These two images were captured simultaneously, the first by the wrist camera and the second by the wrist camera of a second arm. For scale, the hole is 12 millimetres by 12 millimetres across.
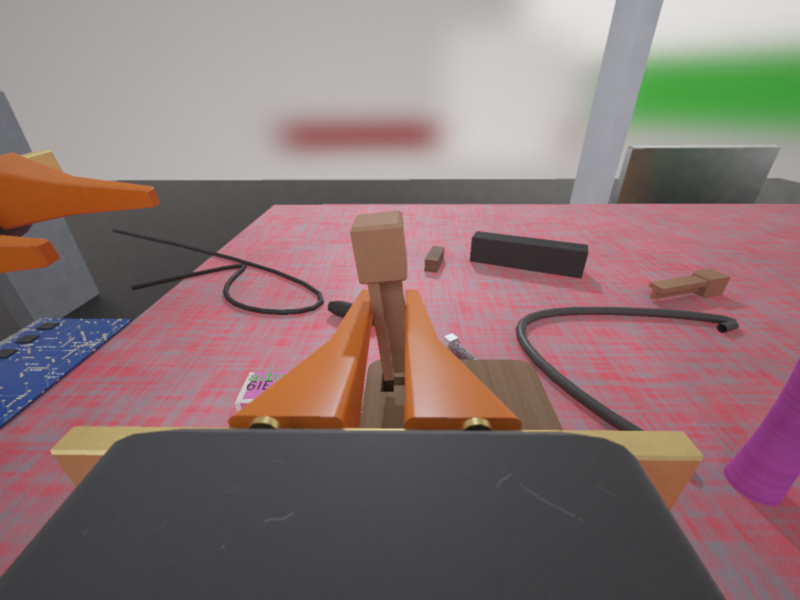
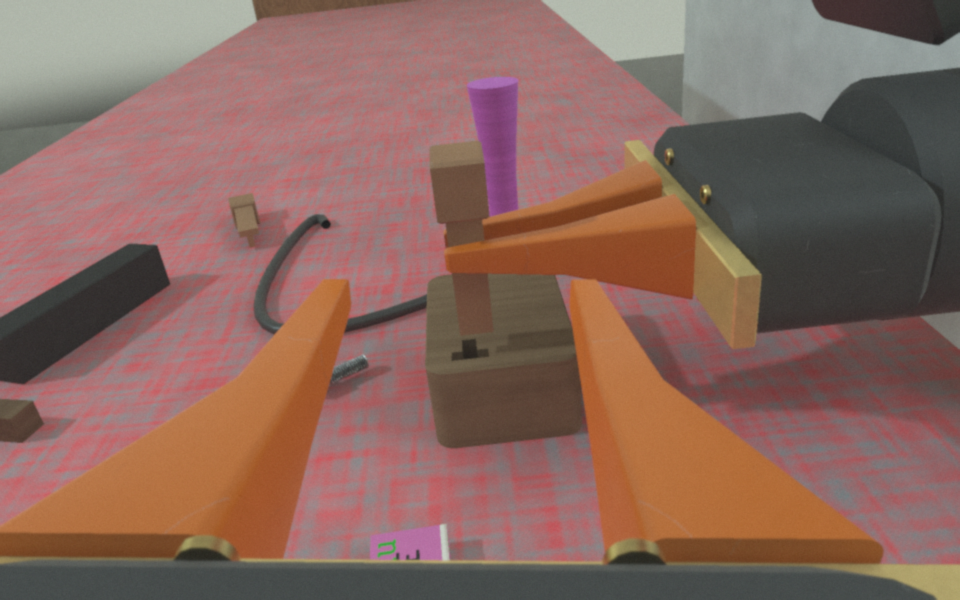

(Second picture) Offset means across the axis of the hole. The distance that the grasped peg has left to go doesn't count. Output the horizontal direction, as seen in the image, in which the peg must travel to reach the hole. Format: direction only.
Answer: left
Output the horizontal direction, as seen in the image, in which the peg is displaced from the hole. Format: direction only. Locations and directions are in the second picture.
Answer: right
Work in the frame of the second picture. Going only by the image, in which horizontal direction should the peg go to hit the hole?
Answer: Leftward
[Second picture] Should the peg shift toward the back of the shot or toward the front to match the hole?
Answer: Toward the front
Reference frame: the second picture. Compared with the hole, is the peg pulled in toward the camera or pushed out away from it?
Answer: Pushed out
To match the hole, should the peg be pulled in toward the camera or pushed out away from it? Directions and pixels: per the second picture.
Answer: Pulled in
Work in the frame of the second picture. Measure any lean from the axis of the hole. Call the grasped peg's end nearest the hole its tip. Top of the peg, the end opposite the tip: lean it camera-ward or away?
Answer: Away
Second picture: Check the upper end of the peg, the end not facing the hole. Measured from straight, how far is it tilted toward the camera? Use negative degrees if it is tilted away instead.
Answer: 6°
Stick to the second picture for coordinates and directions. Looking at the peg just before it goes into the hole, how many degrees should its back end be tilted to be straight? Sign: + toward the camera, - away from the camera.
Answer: -6°
